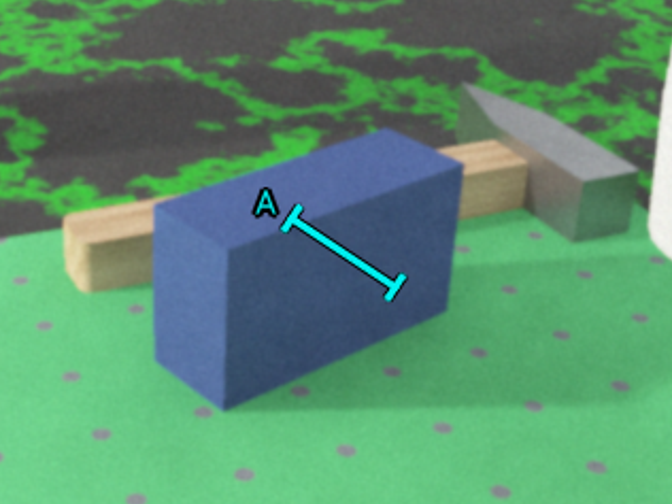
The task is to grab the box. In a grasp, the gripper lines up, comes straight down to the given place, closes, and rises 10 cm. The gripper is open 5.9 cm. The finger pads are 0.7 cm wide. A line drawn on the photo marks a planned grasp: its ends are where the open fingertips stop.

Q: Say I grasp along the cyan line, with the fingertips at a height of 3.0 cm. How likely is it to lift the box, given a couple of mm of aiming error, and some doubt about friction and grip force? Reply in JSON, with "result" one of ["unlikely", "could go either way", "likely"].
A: {"result": "likely"}
